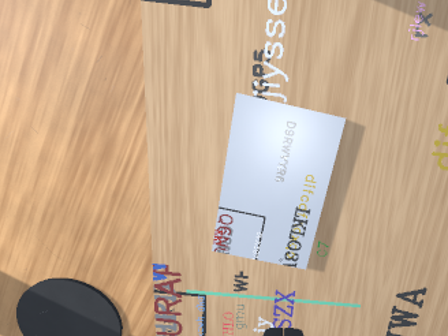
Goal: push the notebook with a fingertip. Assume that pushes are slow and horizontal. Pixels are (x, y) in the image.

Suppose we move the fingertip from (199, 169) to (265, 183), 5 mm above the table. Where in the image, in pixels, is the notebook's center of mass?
(274, 187)

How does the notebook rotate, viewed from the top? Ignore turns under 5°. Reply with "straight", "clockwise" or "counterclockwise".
straight
